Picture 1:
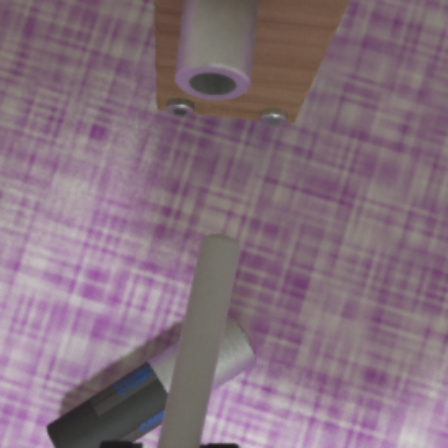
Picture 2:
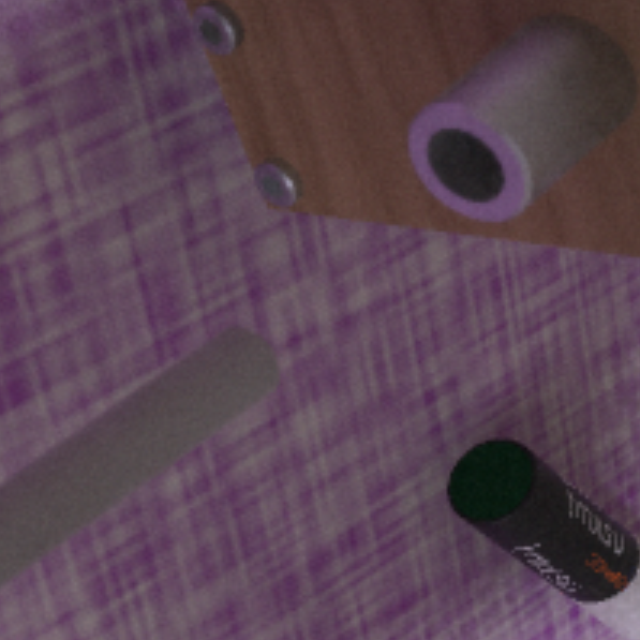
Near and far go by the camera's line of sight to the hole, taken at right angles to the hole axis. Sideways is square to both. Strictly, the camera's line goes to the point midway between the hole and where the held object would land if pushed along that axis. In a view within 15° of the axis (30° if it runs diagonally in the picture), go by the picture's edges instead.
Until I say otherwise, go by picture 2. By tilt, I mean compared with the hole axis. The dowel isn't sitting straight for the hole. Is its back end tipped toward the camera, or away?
Toward
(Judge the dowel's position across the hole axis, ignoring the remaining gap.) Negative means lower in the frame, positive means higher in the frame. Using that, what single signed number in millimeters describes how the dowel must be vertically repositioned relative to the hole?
+0.7 mm
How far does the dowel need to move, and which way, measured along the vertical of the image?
0.7 mm toward the top
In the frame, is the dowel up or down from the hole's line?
It's down from the line in the frame.
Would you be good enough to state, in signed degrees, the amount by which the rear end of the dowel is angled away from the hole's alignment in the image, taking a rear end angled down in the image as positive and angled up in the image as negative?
-4.7°
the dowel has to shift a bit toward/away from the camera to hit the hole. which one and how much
toward, 6.4 mm
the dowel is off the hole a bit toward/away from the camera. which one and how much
away, 6.4 mm
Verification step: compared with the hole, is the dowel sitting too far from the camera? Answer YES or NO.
YES
